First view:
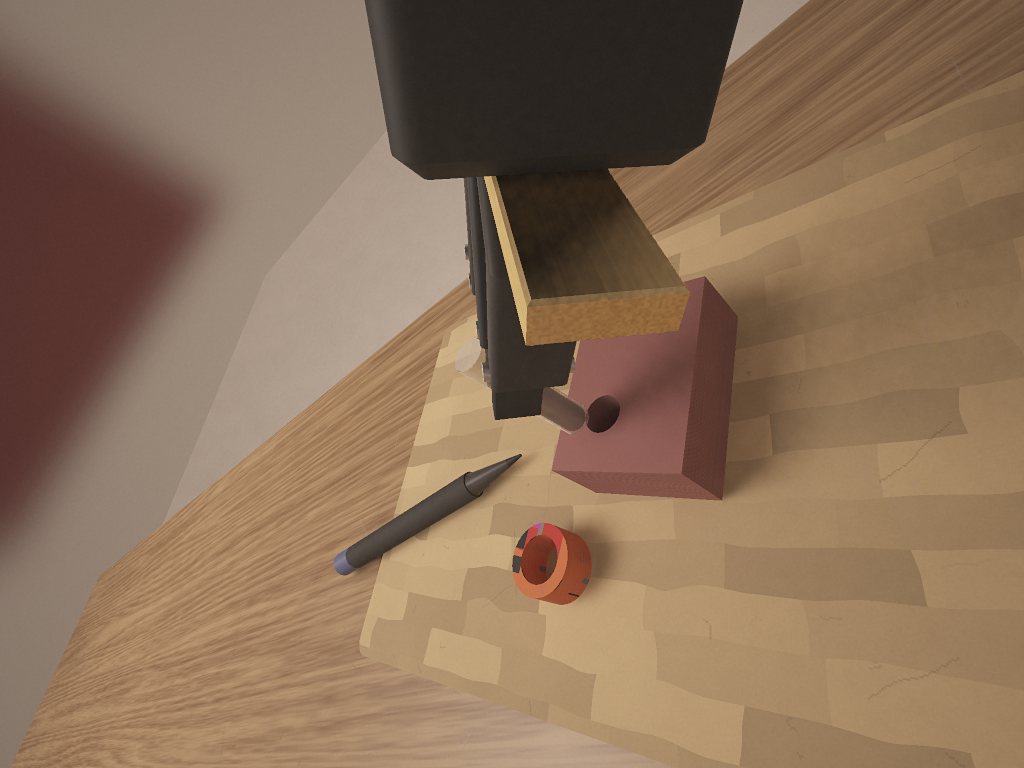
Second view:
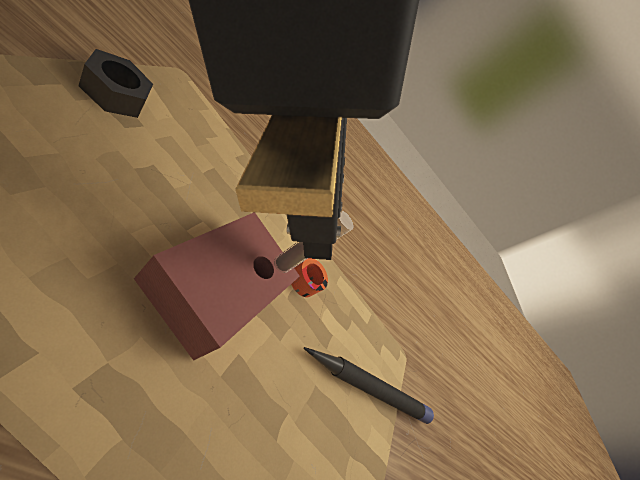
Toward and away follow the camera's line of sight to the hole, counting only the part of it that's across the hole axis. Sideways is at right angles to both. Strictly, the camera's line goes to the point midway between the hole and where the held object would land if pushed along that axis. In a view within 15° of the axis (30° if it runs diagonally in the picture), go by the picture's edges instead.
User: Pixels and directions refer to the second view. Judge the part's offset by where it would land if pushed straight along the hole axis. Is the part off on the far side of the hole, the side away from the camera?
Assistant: Yes
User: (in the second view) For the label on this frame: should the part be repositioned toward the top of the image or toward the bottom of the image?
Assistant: Top
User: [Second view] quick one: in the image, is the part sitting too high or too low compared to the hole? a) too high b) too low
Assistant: b
